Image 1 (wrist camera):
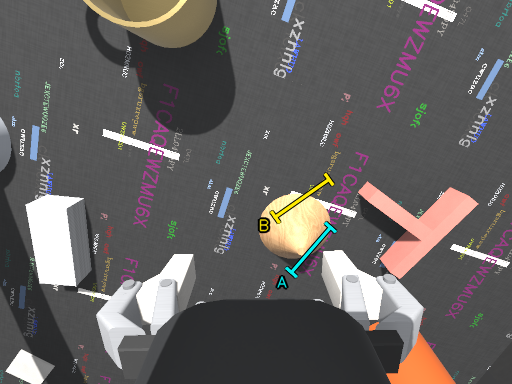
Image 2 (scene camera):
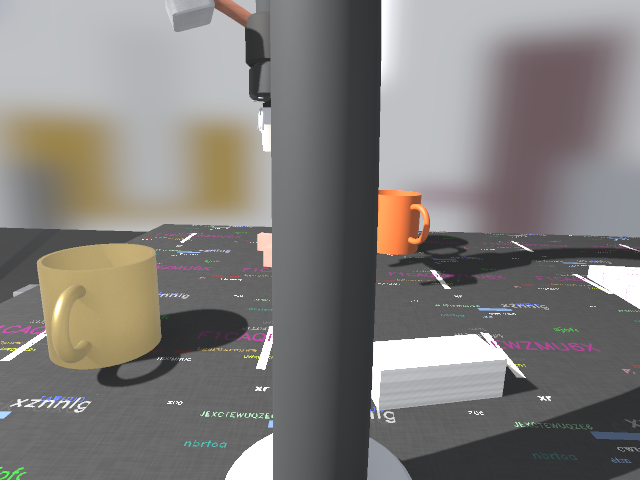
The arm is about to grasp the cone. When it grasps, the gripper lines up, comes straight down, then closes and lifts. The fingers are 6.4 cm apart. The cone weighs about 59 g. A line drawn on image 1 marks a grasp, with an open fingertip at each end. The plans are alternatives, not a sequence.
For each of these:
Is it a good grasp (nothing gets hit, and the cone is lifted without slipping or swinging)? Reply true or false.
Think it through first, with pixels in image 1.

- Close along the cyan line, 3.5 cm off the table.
Open fingertips: (291, 272) and (330, 227)
Way in: clear.
The fingers overlap it by 1.1 cm from their tips.
They meet a corner or a slope.
That's too steep for friction to hold.
Answer: false

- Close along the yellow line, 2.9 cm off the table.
Open fingertips: (275, 217) and (328, 179)
Way in: clear.
Between the pads: nothing. They close 0.9 cm to the side of it.
Answer: false
